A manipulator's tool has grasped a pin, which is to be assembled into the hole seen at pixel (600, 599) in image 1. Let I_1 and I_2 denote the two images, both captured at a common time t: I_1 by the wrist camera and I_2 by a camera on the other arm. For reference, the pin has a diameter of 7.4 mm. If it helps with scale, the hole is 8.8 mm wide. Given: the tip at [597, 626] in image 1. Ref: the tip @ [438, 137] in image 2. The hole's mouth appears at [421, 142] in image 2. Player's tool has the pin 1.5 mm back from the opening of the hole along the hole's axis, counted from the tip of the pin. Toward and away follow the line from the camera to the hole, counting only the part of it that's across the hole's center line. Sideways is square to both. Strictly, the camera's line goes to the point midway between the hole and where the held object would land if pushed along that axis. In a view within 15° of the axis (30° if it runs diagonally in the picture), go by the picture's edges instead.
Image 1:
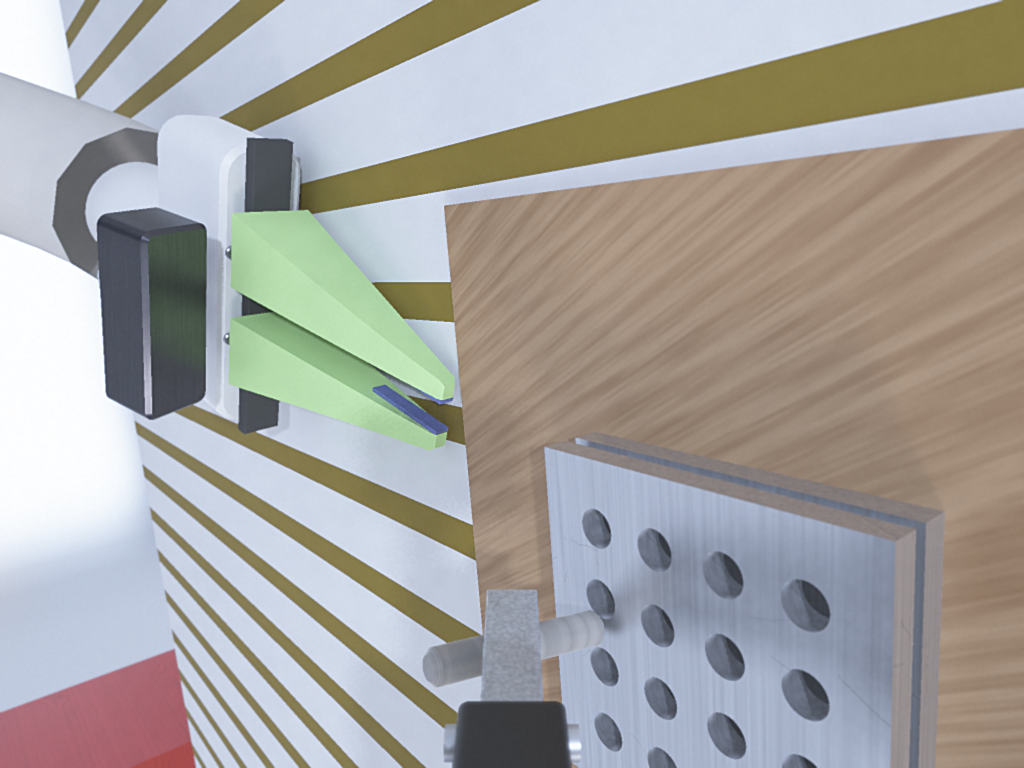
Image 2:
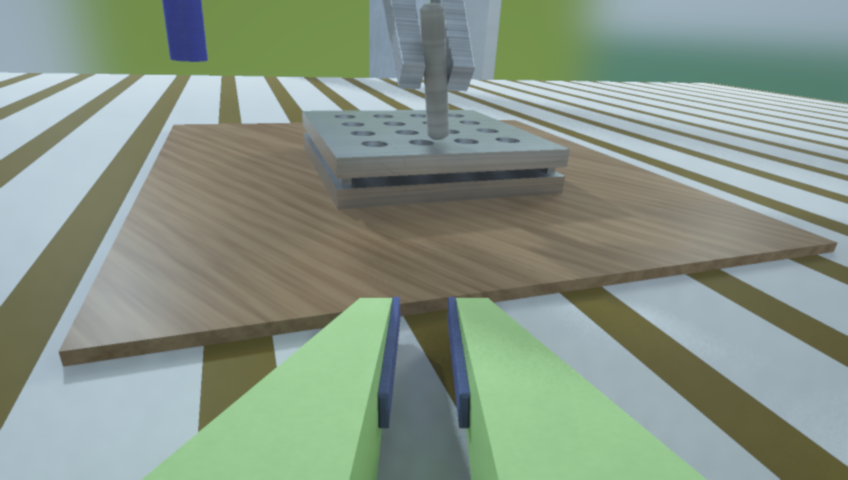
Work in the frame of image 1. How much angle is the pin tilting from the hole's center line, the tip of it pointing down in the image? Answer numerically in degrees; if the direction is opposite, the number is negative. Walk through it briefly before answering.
Tip at [597, 626]
30 mm back along its center line: [477, 656]
If it were straight, that would be at [485, 683]
The difference has a component of 27.6 px up in the image
At about 5.41 px/mm, that's 27.6 / 5.41 = 5.1 mm
Its back end leans asin(5.1 / 30) = 10° that way, so its tip points down in the image
Answer: 10
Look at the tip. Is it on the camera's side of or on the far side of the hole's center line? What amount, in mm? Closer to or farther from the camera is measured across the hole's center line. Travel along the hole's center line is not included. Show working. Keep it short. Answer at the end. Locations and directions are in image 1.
Image 1: tip at [597, 626], hole at [600, 599]
Image 2: tip at [438, 137], hole at [421, 142]
Let g be the gap along the axis, d the offset away from image 1's camera, and s the offset downward in image 1
s ≈ 4.8 mm
In image 1 it looks 3.2 mm out along the axis: 0.8 g + 0.6 d - 0.01 s = 3.2
In image 2 it looks 1.9 mm out along the axis: 0.98 g - 0.12 d + 0.18 s = 1.9
Solving: g = 1.5 mm, d = 3.4 mm
Answer: Far side, 3.4 mm
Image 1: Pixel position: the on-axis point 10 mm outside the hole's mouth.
[565, 615]
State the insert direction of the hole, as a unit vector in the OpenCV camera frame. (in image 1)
[0.79, -0.18, 0.59]
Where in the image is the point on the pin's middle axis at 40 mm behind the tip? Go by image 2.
[432, 7]
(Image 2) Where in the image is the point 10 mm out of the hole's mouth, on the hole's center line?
[423, 112]
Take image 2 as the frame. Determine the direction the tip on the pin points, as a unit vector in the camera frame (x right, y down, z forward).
[0.06, 0.85, 0.52]
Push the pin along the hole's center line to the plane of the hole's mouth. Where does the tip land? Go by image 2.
[438, 142]
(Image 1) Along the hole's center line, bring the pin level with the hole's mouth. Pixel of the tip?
[602, 624]
